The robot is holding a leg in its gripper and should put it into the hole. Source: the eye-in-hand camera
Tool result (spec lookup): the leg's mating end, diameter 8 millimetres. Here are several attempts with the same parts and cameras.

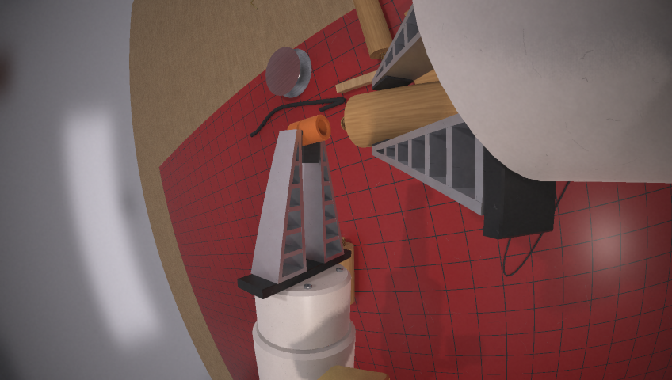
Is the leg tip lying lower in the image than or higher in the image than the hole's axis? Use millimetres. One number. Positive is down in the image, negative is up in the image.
1.1
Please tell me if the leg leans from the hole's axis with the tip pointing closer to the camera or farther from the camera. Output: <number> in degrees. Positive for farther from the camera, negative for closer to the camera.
9
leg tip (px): (344, 123)
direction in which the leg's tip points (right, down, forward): [-0.76, -0.03, 0.64]
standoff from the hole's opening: 12.7 mm

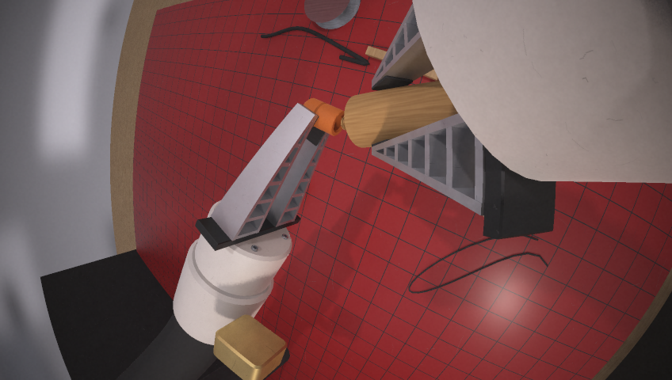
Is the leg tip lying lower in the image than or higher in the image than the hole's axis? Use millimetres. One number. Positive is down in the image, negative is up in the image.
-1.4
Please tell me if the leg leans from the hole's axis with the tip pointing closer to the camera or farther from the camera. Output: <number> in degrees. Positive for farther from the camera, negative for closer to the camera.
19
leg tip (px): (344, 123)
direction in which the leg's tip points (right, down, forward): [-0.76, -0.03, 0.64]
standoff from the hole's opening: 2.5 mm

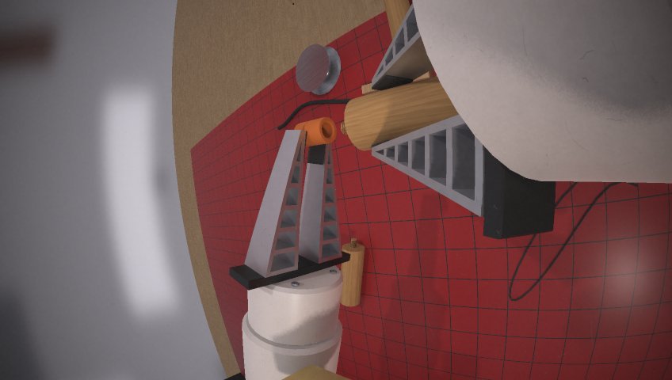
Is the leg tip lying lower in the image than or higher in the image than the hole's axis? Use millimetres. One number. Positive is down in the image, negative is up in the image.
0.8
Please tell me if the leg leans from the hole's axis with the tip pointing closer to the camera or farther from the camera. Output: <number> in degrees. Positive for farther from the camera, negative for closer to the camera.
-1
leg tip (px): (344, 128)
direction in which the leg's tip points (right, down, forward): [-0.76, 0.06, 0.64]
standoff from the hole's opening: 10.6 mm

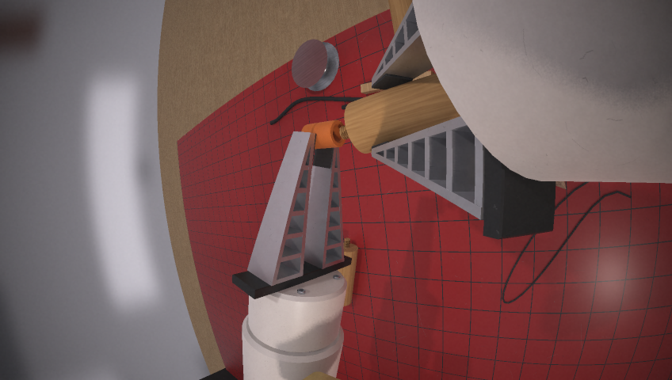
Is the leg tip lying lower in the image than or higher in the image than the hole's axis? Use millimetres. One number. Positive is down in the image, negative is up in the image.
0.1
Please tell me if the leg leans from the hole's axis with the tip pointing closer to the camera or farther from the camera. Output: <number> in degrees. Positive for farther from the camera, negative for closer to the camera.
-2
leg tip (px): (343, 133)
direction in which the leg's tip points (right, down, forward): [-0.79, 0.15, 0.59]
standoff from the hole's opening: 2.8 mm

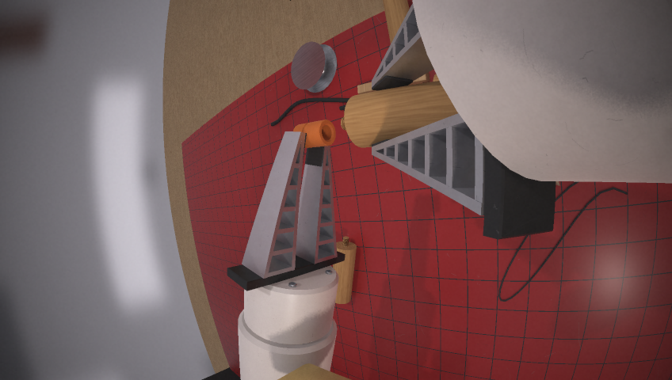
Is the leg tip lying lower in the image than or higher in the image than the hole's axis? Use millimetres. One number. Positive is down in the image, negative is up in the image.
-3.8
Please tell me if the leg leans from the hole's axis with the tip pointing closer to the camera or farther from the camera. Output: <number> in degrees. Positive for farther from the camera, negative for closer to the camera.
2
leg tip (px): (344, 123)
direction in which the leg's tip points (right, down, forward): [-0.76, -0.03, 0.64]
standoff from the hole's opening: 11.5 mm

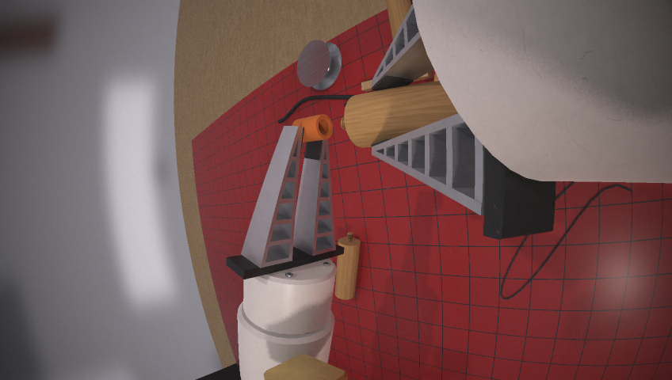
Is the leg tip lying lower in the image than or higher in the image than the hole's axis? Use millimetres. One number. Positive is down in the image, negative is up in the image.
0.0
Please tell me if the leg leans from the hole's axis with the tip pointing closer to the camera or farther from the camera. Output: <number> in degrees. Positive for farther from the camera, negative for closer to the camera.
0
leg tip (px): (344, 123)
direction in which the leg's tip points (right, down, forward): [-0.76, -0.03, 0.64]
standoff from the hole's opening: 15.5 mm

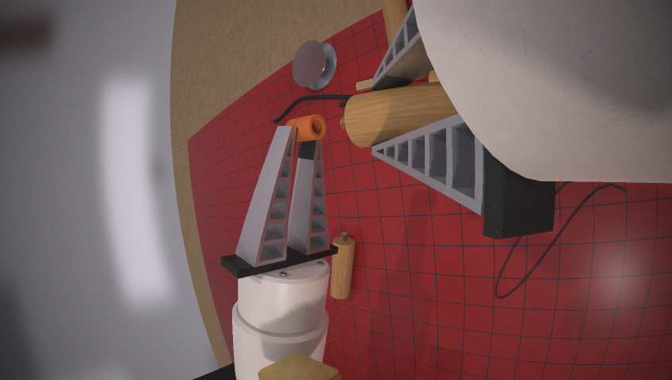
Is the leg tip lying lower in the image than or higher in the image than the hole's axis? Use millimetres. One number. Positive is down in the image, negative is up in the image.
0.4
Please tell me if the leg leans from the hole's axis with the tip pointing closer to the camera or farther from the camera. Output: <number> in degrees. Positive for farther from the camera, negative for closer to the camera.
0
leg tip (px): (344, 123)
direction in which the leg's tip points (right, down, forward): [-0.77, -0.03, 0.63]
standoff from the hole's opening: 19.1 mm

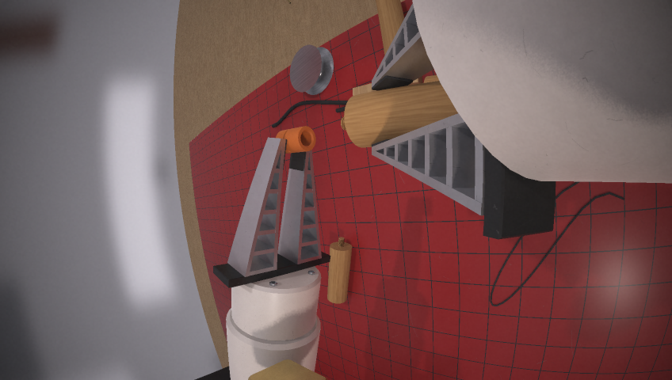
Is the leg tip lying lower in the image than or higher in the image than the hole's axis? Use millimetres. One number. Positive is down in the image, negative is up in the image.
-5.6
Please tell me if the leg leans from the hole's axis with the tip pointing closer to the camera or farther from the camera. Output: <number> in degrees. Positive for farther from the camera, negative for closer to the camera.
0
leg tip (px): (344, 123)
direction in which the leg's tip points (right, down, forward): [-0.76, -0.03, 0.64]
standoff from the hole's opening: 24.9 mm
